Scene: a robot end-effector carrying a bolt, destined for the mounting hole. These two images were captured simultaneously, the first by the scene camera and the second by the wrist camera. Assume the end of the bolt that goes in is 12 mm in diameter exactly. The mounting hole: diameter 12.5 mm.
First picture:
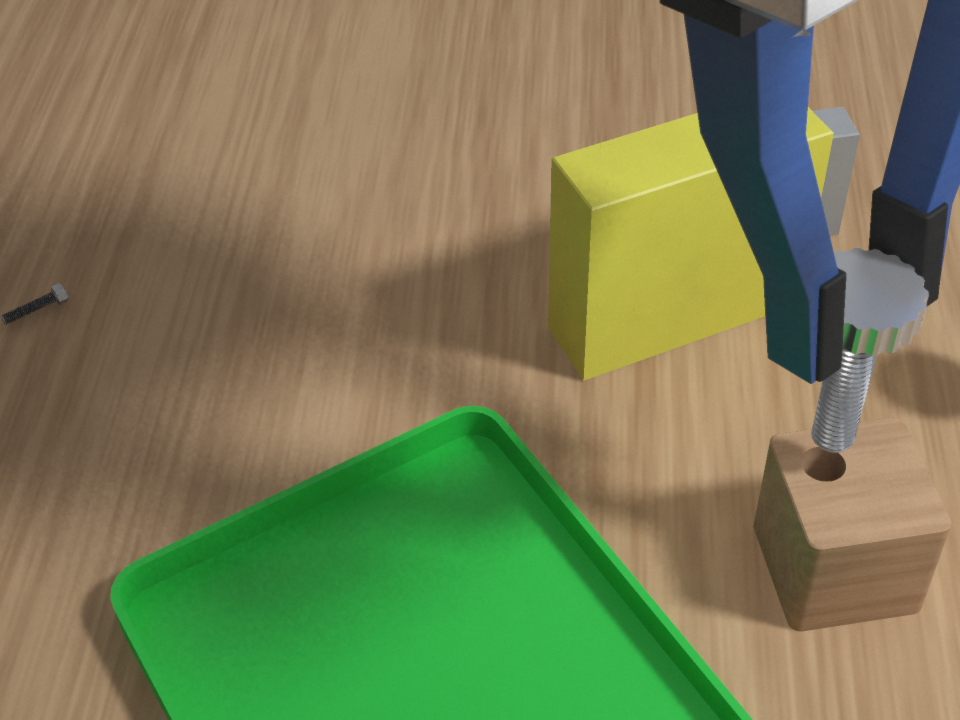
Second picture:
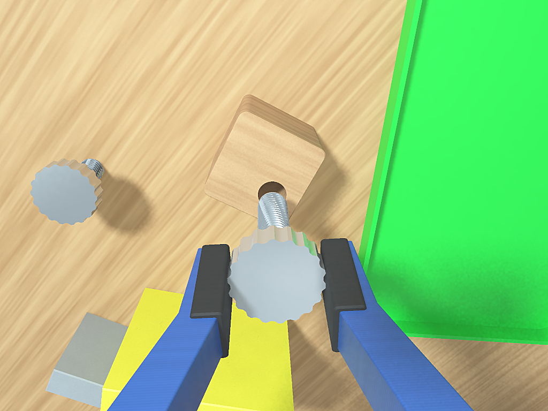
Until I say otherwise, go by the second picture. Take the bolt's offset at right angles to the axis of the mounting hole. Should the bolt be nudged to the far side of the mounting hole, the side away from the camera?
Yes
